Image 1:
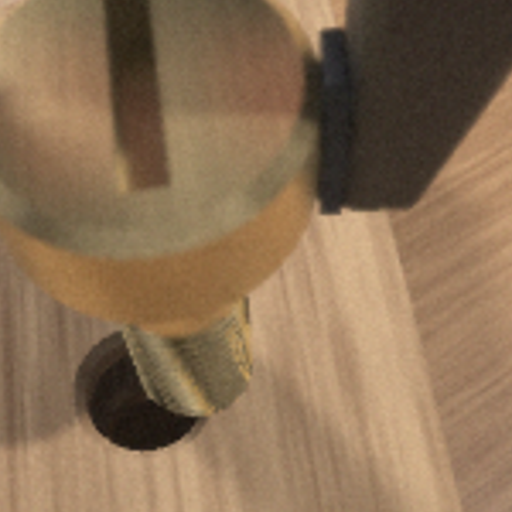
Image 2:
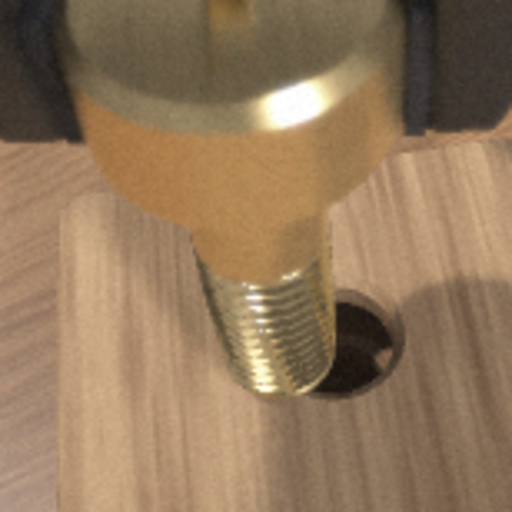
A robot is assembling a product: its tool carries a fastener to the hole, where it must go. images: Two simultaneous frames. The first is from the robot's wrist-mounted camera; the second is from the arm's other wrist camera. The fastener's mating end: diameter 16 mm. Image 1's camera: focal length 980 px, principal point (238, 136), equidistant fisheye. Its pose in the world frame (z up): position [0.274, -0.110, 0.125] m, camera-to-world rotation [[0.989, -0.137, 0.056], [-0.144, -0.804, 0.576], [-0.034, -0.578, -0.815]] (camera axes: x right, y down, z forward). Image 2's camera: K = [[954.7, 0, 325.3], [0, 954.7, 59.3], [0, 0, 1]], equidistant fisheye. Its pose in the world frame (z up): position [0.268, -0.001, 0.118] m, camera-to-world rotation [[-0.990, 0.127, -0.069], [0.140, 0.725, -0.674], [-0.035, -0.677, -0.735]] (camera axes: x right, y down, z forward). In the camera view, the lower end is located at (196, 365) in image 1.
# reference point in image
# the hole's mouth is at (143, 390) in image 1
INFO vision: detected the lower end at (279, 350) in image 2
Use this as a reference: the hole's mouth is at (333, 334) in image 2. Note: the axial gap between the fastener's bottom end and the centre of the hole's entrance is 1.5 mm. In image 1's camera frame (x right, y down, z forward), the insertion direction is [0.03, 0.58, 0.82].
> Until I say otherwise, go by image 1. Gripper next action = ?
Move the fastener 8.0 mm left and 1.0 mm towards the camera. Then slide it straight in.
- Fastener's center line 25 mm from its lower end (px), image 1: (179, 291)
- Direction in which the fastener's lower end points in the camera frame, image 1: [0.04, 0.55, 0.83]
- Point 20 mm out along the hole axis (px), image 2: (329, 262)
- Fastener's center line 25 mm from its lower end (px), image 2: (263, 252)
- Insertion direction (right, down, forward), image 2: [0.04, 0.68, 0.74]
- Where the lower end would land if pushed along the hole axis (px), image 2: (279, 354)
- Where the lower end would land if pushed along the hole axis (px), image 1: (197, 369)
